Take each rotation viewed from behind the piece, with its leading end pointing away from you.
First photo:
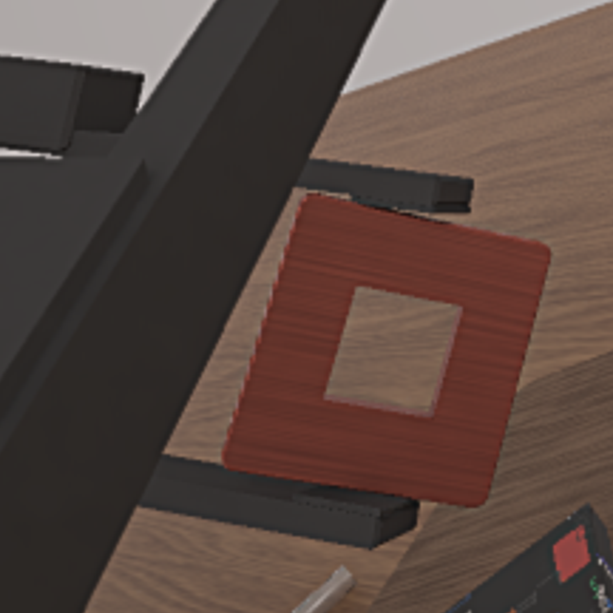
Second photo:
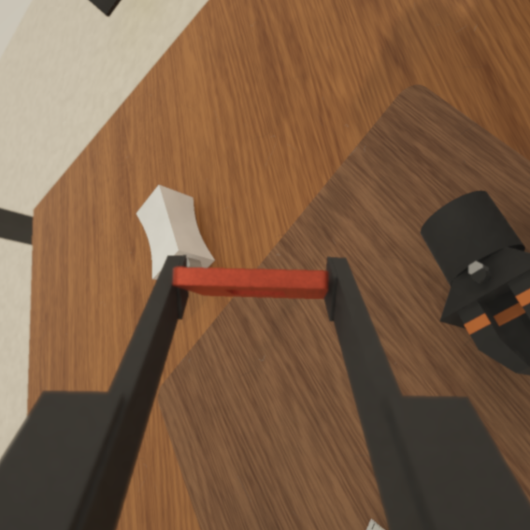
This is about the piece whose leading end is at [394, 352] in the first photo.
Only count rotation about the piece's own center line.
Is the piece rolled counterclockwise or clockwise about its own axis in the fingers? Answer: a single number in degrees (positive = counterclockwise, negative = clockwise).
6
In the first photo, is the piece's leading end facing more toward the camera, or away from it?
toward
